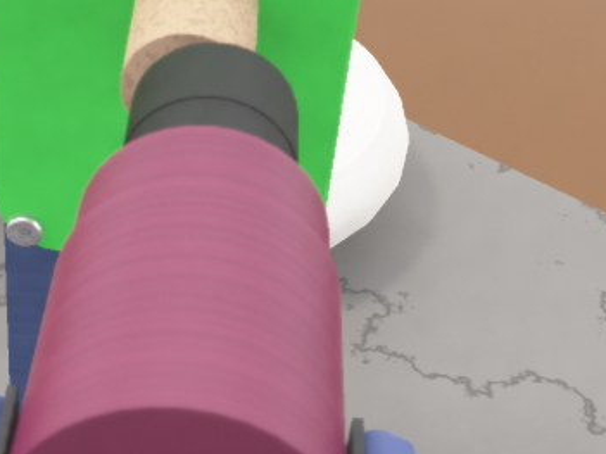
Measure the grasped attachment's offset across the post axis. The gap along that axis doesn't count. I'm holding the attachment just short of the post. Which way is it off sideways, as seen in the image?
Right.
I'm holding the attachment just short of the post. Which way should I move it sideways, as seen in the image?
Left.
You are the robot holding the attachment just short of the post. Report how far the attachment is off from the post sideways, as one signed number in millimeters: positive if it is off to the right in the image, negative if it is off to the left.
+3.9 mm
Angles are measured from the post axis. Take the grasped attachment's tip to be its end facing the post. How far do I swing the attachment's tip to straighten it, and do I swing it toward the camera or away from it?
4°, toward the camera
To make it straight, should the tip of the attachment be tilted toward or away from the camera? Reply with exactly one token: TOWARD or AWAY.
TOWARD
